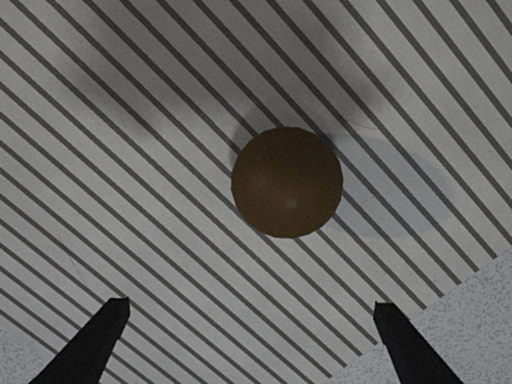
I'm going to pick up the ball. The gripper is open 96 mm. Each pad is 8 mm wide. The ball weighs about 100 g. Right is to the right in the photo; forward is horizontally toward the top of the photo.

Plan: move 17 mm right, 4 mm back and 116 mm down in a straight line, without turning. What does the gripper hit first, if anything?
Nothing
